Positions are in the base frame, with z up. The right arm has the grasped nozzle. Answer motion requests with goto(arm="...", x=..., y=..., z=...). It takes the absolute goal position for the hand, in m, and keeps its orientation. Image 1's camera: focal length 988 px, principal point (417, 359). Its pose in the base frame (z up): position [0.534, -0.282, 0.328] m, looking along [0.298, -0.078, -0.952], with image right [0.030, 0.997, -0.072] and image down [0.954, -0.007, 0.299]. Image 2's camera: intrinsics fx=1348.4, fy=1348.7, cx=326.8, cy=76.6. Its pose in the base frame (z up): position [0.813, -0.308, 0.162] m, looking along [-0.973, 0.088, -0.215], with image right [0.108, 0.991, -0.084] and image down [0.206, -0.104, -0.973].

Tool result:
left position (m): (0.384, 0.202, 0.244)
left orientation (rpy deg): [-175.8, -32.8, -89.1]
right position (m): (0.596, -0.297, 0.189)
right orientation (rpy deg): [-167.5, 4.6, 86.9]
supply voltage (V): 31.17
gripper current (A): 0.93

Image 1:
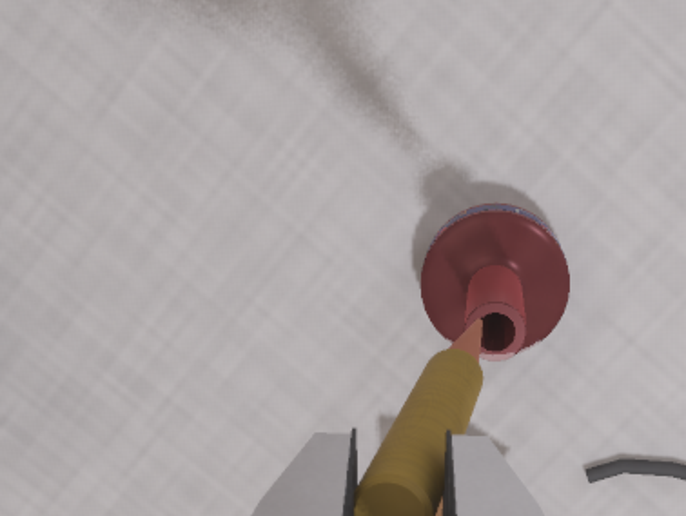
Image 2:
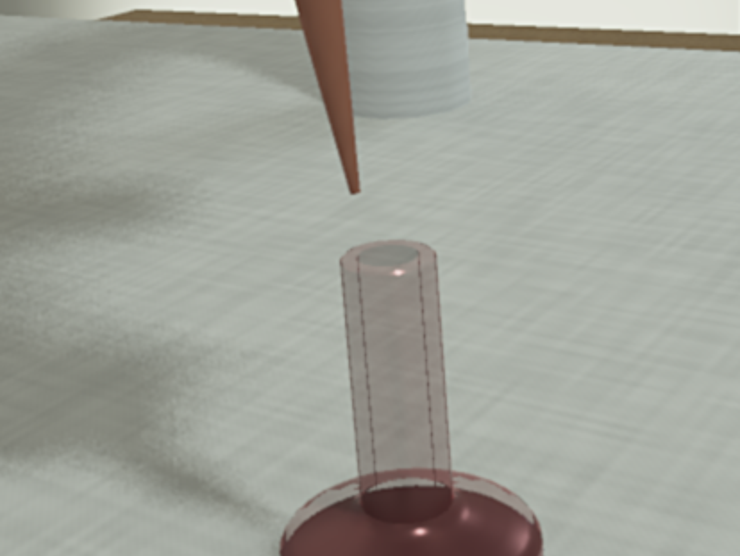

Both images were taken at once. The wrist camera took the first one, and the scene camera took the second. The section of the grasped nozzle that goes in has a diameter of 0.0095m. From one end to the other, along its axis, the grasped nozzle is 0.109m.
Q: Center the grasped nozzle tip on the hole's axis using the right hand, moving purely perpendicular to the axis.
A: goto(arm="right", x=0.601, y=-0.293, z=0.189)
